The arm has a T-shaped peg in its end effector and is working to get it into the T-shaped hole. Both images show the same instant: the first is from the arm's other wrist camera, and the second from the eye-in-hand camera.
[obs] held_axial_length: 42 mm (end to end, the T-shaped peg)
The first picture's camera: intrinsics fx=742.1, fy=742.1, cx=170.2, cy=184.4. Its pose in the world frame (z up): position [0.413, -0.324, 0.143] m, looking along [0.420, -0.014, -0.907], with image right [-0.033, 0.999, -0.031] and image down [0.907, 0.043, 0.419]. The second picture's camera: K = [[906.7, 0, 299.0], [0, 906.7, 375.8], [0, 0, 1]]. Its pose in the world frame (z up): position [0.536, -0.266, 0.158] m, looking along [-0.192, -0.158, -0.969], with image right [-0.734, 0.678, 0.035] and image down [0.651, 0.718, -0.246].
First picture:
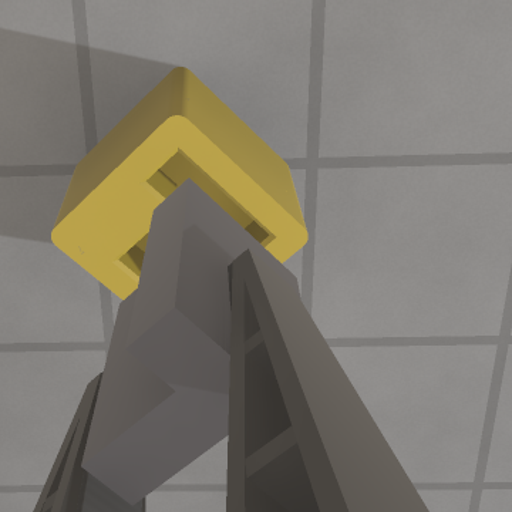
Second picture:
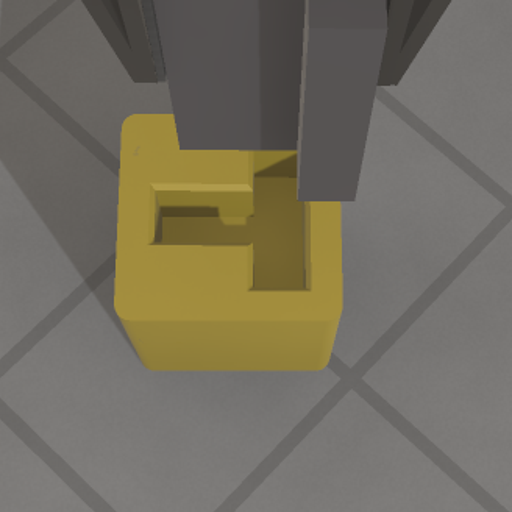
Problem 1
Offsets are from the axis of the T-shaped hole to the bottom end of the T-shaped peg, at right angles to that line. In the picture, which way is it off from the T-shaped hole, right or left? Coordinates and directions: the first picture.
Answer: right
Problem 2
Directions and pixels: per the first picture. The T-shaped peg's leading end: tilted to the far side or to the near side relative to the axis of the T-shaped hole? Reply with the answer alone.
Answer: Far side
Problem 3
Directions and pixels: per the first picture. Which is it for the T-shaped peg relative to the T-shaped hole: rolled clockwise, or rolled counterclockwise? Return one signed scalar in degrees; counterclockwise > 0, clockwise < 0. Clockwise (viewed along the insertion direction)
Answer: 0
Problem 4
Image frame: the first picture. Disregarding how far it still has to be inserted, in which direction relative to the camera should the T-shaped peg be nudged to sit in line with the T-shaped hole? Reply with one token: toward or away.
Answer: away
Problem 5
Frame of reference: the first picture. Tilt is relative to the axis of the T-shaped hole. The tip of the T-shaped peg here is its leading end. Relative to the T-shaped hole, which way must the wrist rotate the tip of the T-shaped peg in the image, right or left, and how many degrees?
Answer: Left, 2 degrees
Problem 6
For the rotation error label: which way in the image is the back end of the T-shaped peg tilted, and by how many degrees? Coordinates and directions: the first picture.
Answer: Left, 2°
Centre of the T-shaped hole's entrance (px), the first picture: (178, 237)
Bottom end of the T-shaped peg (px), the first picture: (189, 275)
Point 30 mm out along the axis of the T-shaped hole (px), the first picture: (175, 315)
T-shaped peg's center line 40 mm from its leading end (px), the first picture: (177, 425)
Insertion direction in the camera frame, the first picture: [0.03, -0.42, 0.91]
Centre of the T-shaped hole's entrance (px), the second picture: (229, 214)
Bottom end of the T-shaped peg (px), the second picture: (266, 123)
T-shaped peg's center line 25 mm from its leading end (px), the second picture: (266, 21)
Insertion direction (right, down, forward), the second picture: [-0.04, 0.25, 0.97]
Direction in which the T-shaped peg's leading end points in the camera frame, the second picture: [-0.03, 0.29, 0.96]
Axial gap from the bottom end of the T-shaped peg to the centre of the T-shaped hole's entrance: 27.9 mm
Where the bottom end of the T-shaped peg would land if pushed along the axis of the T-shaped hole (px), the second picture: (266, 198)
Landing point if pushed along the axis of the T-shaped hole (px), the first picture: (190, 207)
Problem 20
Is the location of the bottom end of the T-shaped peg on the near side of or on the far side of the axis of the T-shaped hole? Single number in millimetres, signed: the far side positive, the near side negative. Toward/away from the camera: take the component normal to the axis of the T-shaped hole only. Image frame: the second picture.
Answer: 2.9
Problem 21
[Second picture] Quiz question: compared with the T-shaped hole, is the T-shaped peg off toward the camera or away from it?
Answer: Away from it
